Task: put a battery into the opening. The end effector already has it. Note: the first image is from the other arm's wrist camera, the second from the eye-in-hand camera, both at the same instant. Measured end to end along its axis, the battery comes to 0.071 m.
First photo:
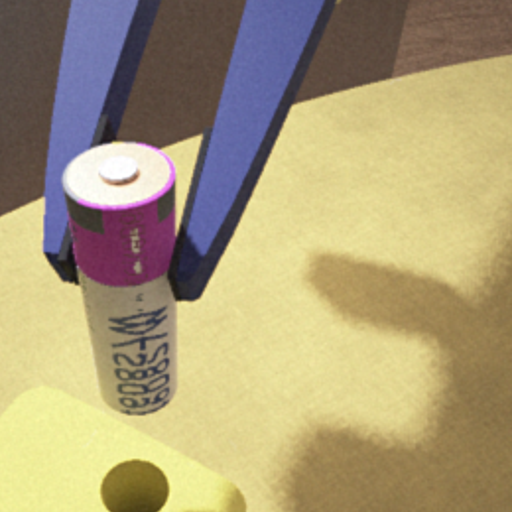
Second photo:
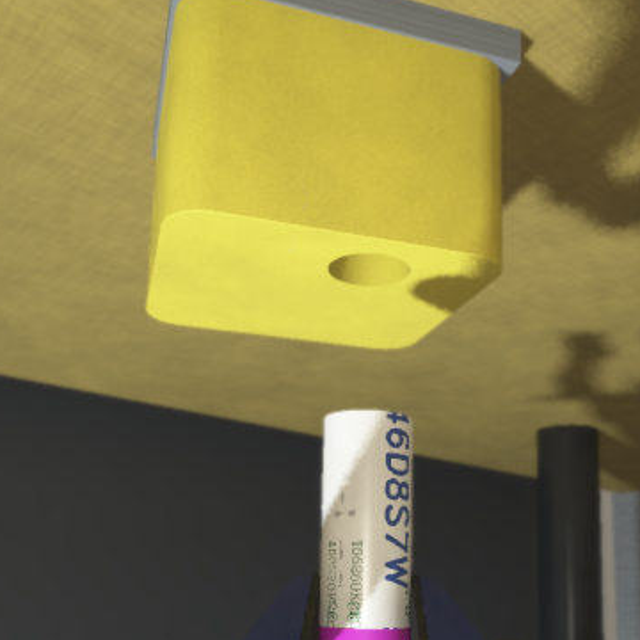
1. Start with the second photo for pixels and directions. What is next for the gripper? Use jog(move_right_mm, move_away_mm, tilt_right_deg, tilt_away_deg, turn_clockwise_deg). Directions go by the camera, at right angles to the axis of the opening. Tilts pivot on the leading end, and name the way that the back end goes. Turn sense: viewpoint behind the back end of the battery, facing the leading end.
jog(-0.5, 10.6, 0, 0, 0)
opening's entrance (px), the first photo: (134, 489)
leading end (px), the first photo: (138, 383)
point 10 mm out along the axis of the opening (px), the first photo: (132, 474)
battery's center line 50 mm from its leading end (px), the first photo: (125, 246)
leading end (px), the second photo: (368, 418)
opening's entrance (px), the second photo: (369, 270)
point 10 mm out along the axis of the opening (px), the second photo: (368, 306)
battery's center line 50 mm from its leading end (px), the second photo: (364, 632)
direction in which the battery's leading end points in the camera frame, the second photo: [0.02, -0.99, 0.17]
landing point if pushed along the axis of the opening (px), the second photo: (371, 253)
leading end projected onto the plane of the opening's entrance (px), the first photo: (145, 460)
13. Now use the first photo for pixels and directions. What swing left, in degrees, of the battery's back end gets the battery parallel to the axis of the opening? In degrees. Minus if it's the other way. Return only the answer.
0
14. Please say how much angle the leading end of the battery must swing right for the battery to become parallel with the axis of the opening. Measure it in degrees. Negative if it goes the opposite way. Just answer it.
0
